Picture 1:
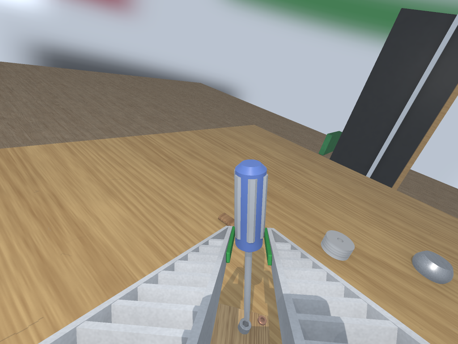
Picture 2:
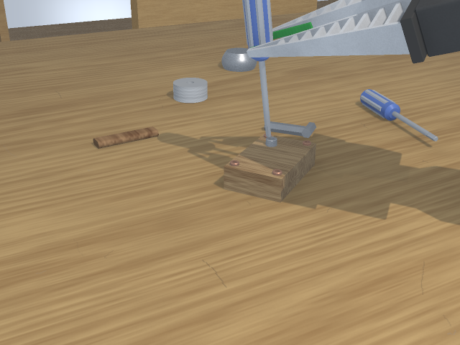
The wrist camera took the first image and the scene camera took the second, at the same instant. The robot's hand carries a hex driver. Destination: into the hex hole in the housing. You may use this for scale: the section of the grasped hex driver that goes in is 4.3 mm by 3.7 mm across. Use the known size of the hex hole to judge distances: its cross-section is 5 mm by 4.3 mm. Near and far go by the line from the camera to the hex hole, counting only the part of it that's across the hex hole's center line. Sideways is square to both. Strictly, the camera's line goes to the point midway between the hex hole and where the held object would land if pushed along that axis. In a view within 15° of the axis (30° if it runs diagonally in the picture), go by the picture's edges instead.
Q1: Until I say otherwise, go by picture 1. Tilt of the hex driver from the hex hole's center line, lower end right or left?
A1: right

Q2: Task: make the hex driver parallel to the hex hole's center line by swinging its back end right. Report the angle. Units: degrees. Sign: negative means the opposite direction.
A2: 14

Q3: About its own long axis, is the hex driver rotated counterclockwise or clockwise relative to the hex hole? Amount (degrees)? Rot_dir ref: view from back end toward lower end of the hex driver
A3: Unclear from this view: somewhere between 31° clockwise and 11° counterclockwise. I'd look again from closer, or from another side.

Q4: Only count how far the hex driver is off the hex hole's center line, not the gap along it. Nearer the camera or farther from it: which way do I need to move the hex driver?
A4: Nearer the camera.

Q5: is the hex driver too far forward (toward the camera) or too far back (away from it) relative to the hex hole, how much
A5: too far back, 2 mm

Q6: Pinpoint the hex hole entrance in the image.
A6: [245, 323]

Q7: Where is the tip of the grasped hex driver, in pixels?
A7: [246, 318]

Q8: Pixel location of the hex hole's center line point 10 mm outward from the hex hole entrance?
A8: [249, 314]

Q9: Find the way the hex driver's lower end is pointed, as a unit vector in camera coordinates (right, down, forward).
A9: [0.01, 0.91, 0.42]

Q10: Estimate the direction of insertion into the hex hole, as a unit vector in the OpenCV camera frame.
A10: [-0.25, 0.87, 0.43]

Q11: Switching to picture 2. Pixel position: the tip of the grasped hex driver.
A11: [268, 135]

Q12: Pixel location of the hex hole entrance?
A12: [271, 138]

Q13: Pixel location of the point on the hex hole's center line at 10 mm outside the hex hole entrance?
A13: [272, 125]

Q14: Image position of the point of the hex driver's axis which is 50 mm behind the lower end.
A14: [263, 76]

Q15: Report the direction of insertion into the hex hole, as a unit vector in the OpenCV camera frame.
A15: [0.00, 0.90, 0.43]

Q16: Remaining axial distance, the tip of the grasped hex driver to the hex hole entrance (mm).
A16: 1 mm

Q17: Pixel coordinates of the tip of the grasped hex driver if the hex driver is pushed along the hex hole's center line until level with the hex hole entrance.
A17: [268, 137]

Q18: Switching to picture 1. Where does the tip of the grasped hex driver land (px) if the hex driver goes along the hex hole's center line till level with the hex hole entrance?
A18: [246, 320]
